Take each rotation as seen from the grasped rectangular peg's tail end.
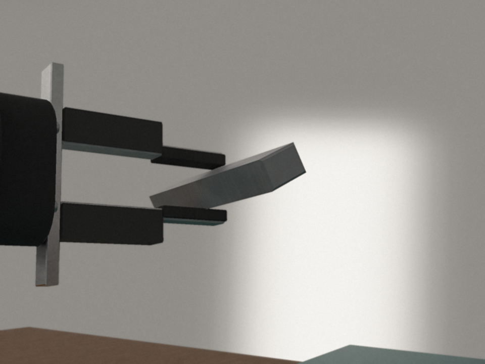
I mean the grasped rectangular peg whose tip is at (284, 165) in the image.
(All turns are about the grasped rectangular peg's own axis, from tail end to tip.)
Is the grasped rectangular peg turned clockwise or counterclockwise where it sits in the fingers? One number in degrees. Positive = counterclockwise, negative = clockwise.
-27

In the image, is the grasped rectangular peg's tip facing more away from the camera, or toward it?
toward
